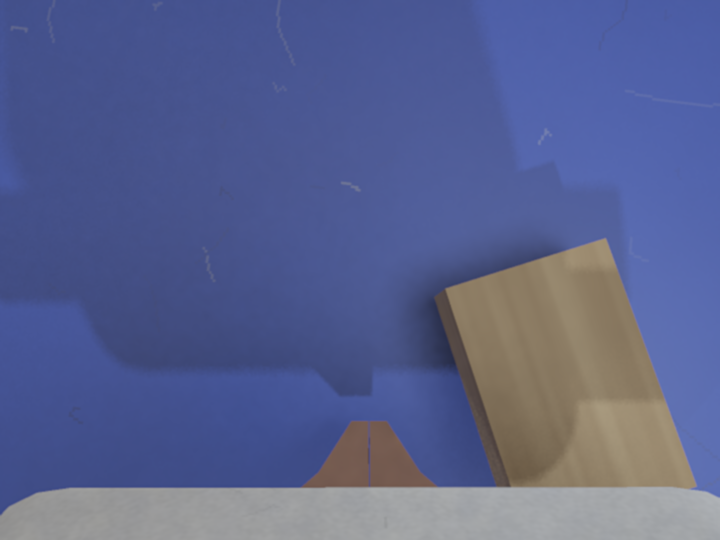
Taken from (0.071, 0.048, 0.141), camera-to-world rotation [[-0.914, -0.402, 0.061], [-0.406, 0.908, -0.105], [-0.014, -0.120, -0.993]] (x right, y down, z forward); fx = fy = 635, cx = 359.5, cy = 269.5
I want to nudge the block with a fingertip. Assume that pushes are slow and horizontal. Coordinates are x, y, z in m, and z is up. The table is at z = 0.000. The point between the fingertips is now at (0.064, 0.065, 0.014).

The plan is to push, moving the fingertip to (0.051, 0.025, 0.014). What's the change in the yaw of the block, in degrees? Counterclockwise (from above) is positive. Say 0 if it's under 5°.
-35
